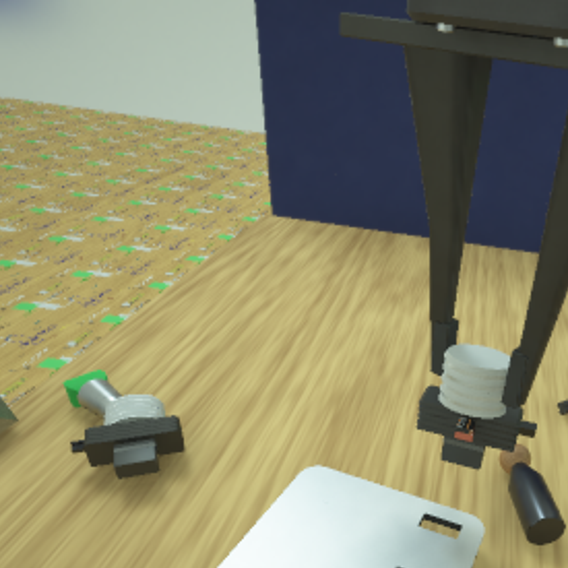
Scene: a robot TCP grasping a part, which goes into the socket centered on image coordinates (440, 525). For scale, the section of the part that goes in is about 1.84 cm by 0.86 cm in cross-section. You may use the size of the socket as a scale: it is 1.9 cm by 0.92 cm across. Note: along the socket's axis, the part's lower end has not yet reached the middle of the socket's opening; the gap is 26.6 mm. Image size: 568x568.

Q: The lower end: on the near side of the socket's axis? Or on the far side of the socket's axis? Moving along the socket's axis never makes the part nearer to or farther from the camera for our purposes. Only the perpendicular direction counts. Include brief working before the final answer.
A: Lower end at (461, 459), socket at (440, 525)
Gap along the axis ≈ 26.6 mm
Pushed straight in, it lands at (454, 501)
Its miss has a component of 26.3 px to the far side
Scale that way ≈ 1.53 px/mm
Offset = 26.3 / 1.53 = 17.2 mm
Answer: Far side

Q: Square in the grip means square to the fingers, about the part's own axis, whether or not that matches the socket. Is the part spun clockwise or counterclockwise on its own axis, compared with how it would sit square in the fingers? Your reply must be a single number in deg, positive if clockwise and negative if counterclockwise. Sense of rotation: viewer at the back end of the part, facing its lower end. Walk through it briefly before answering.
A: Across its lower end, its midline runs from (443, 454) to (480, 464)
Square in the fingers, that would run from (445, 451) to (478, 468)
So it's rolled about 20° counterclockwise
Answer: -20

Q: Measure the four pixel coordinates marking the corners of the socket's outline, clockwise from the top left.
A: (424, 512), (462, 525), (457, 539), (417, 526)

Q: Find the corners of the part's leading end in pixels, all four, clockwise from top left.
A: (445, 449), (482, 458), (478, 470), (441, 460)

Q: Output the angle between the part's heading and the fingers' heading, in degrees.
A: 1 degree
